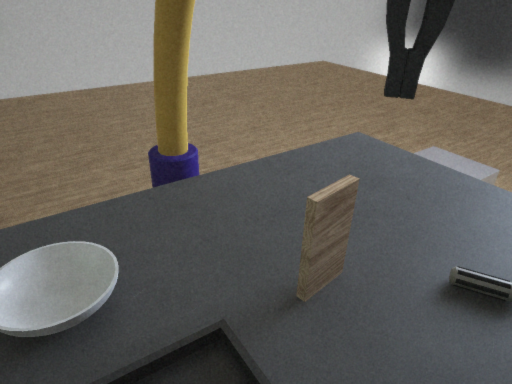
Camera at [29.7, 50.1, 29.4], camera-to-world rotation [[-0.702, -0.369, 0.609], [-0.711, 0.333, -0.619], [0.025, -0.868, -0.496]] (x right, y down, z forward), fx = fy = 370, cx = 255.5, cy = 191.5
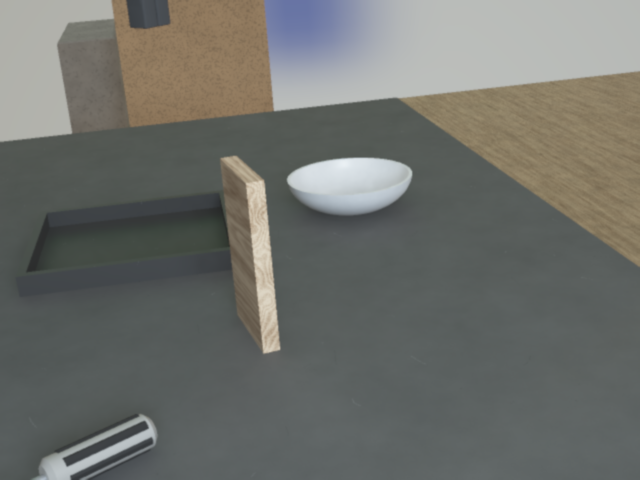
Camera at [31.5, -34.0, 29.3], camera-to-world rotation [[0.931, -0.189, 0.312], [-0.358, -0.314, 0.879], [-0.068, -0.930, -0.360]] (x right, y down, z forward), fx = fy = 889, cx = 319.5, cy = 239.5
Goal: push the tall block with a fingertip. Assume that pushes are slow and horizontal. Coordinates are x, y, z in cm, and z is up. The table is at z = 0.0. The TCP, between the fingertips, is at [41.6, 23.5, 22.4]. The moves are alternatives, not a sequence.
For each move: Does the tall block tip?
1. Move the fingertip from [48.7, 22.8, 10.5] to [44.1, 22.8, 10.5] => Yes.
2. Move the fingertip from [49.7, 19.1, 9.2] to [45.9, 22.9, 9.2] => Yes.
